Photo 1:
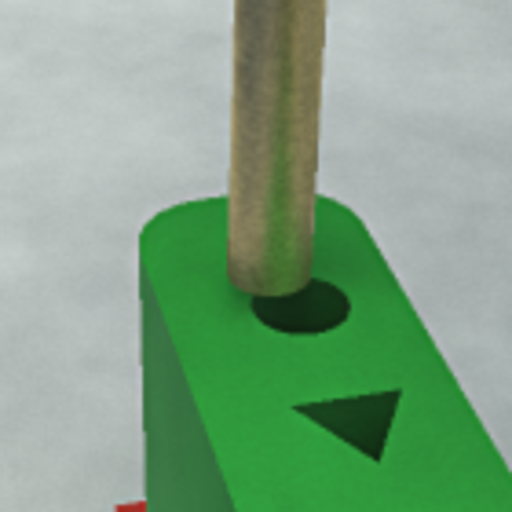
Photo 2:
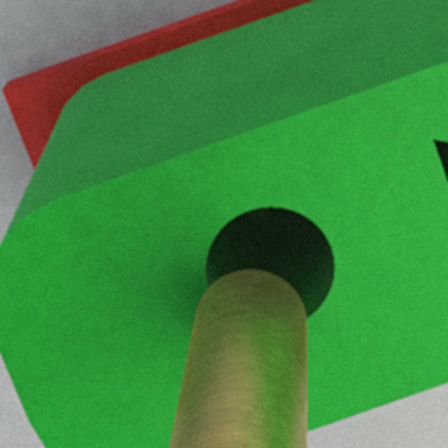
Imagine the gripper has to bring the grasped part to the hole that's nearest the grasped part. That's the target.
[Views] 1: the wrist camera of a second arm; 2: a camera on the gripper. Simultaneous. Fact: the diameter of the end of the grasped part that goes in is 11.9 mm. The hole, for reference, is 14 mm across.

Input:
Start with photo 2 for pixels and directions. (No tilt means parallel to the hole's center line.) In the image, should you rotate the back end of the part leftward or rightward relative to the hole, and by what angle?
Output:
Rightward, 3°
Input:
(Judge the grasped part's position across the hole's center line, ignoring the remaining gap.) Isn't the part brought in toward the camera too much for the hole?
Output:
No
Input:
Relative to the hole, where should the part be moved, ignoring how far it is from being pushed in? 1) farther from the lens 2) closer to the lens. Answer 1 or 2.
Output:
2
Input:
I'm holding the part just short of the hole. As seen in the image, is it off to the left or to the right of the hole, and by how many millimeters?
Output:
To the left, 2.4 mm
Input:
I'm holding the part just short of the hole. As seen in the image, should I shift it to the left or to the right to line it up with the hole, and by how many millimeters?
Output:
To the right, 2.4 mm
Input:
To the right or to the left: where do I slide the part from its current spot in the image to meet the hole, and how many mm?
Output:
To the right, 2.4 mm
